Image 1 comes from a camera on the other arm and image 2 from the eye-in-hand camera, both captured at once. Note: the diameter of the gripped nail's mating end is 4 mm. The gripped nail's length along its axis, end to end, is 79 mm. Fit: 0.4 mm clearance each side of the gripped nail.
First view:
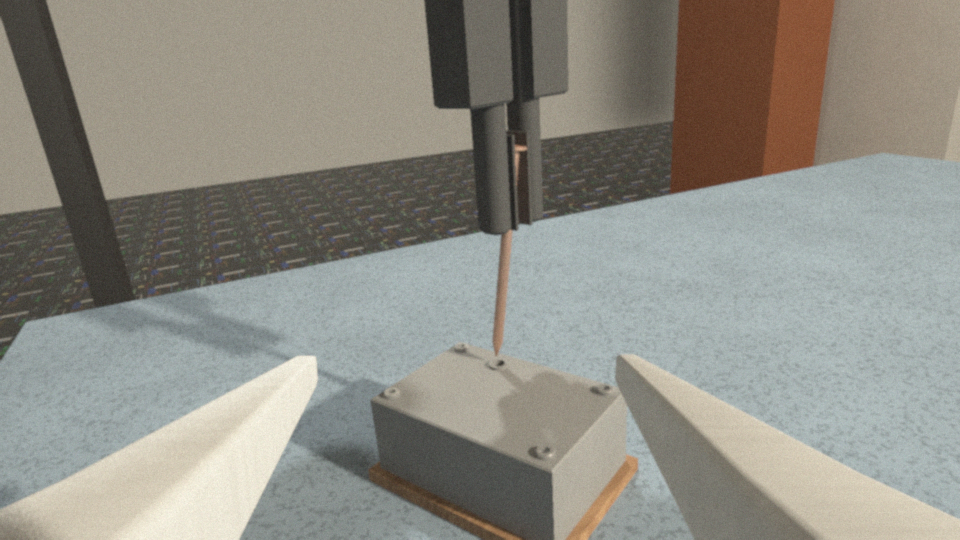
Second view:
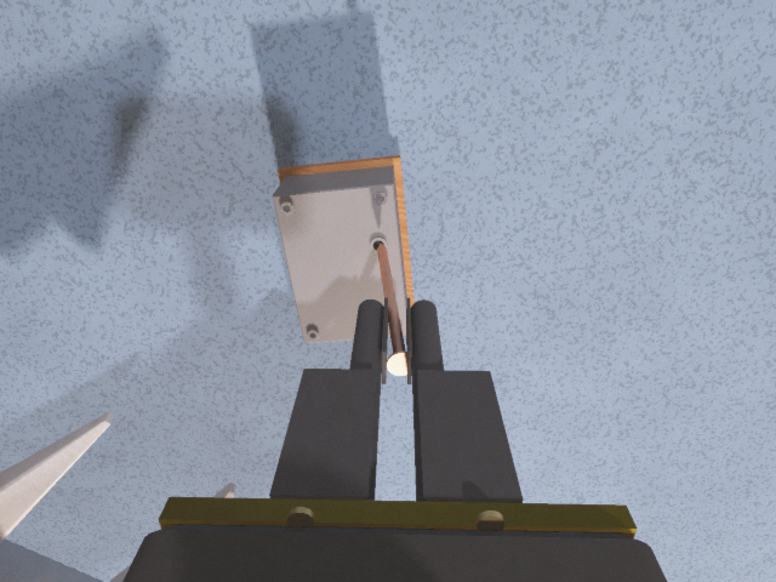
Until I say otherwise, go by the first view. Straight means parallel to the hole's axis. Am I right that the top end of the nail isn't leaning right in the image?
No

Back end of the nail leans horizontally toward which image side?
Right

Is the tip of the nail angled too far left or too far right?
Too far left

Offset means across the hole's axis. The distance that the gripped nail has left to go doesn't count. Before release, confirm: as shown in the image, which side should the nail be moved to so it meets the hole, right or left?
Right

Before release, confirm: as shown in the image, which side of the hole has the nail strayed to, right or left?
Left

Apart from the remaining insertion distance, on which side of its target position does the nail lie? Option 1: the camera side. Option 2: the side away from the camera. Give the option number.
2

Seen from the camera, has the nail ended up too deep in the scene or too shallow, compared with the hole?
Too deep

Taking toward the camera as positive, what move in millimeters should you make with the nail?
2 mm
